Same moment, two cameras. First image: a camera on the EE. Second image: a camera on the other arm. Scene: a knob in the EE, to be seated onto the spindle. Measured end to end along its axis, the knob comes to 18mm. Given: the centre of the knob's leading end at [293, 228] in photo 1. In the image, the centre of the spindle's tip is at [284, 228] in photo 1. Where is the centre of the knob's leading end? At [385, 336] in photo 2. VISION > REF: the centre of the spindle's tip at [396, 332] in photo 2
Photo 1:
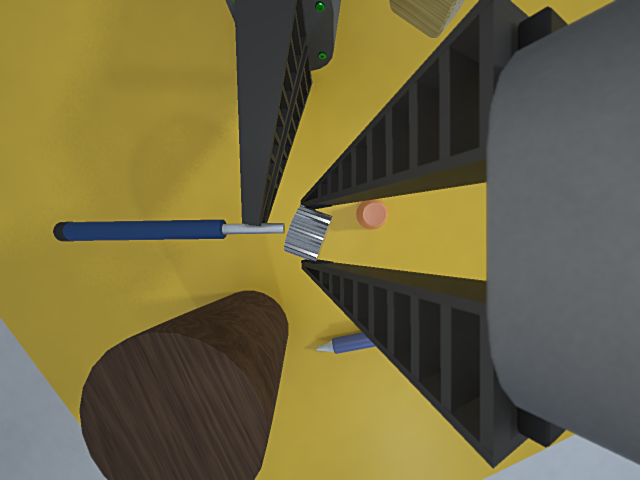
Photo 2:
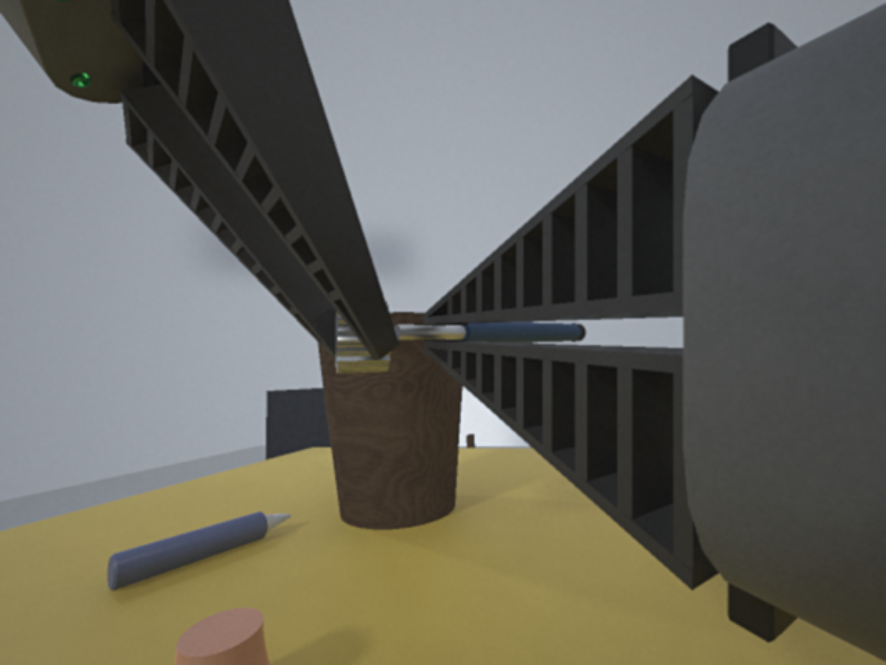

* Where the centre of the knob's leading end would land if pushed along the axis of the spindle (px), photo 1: [284, 228]
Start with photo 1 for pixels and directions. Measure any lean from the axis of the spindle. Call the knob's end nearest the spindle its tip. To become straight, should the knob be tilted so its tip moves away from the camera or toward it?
It should be tilted so its tip moves toward the camera.
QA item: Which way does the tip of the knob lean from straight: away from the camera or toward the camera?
The tip leans 2° away from the camera.
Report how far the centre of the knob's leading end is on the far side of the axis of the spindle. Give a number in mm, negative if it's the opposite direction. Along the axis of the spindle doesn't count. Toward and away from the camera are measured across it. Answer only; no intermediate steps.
2
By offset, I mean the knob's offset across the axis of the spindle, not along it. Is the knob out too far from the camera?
Yes
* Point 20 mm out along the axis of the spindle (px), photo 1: [319, 227]
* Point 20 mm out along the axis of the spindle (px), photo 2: [349, 332]
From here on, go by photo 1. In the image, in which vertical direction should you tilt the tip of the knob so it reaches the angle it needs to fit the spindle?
Down
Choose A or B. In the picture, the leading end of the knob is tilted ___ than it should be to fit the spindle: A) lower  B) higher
B
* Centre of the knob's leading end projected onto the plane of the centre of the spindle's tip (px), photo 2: [396, 336]
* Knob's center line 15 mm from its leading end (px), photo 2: [346, 336]
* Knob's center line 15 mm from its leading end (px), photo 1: [318, 237]
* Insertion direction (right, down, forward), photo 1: [-1.00, 0.01, 0.04]
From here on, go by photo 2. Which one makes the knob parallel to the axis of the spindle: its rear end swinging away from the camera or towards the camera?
Towards
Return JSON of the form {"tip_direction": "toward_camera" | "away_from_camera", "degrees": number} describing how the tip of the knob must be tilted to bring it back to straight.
{"tip_direction": "away_from_camera", "degrees": 21}
